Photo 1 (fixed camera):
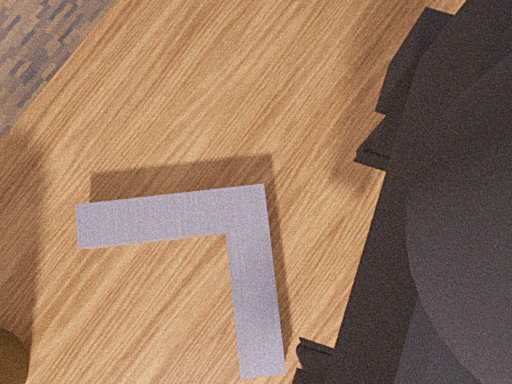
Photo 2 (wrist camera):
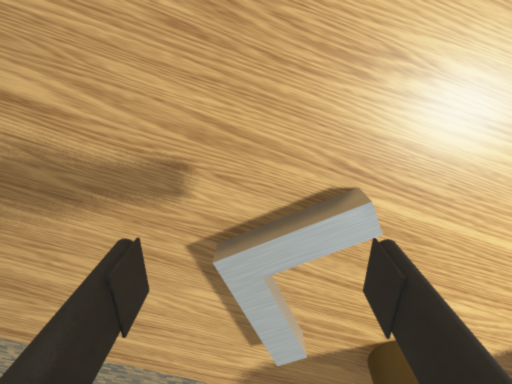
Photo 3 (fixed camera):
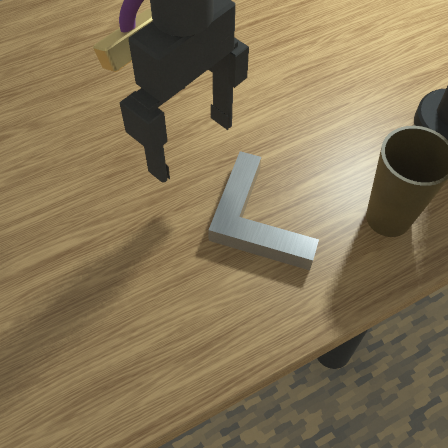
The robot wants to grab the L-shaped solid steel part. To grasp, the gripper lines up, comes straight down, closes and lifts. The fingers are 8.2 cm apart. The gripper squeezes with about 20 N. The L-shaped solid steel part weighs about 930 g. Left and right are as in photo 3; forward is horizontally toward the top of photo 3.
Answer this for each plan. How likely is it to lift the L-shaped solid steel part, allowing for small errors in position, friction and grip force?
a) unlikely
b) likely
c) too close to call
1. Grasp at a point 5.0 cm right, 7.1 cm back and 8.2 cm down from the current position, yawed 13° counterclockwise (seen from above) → b
